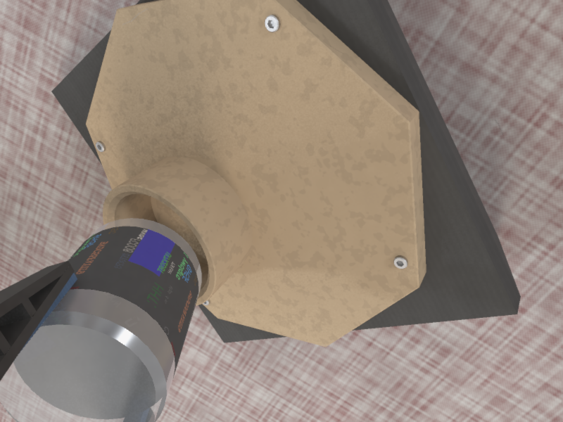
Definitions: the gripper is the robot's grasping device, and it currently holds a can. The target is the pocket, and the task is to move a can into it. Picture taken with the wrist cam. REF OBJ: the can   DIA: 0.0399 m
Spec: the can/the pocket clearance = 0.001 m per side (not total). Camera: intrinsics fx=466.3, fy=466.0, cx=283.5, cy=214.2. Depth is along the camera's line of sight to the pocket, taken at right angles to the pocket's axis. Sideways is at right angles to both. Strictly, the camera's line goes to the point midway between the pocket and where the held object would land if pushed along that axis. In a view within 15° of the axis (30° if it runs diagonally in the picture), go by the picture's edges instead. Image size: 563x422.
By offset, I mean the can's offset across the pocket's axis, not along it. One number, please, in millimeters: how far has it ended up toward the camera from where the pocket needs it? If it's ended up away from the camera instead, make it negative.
+1.8 mm
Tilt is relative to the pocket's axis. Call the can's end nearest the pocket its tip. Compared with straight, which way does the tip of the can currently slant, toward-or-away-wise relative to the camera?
Away from the camera
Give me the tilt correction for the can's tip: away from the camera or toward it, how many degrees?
Toward the camera, 28.7°
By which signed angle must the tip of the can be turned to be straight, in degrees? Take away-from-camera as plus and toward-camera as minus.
-28.7°
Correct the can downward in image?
No
